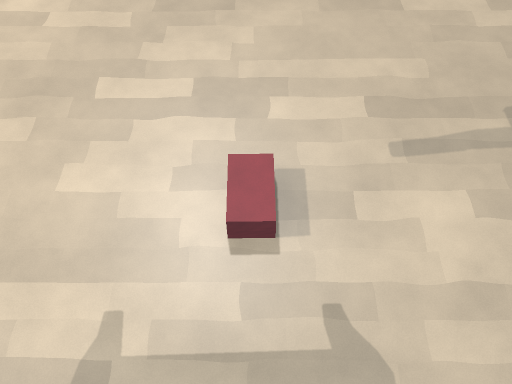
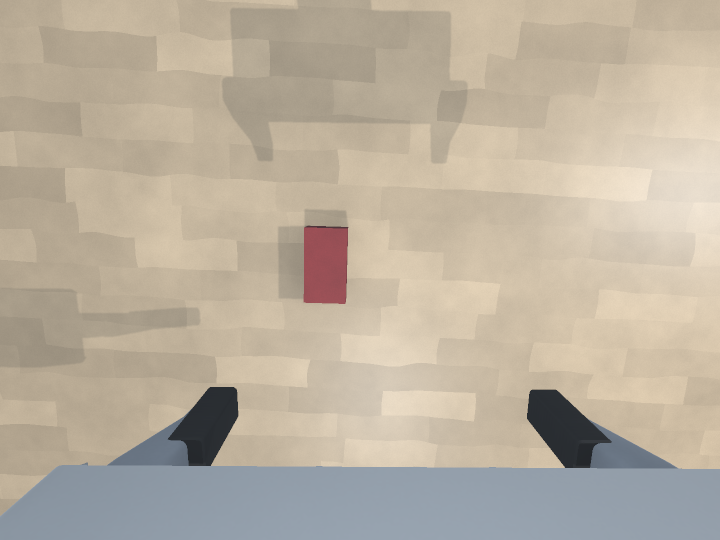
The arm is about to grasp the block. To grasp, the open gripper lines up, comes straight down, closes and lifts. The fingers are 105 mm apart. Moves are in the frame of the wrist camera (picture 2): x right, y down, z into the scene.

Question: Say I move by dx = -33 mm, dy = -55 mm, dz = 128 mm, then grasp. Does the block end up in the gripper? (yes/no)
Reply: no

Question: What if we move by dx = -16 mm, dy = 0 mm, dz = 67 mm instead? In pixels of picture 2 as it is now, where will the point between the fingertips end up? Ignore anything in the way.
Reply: (345, 358)

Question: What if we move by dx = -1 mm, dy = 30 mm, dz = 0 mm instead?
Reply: (381, 486)

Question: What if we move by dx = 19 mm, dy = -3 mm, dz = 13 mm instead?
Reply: (427, 385)

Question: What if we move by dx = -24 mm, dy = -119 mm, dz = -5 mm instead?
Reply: (315, 67)
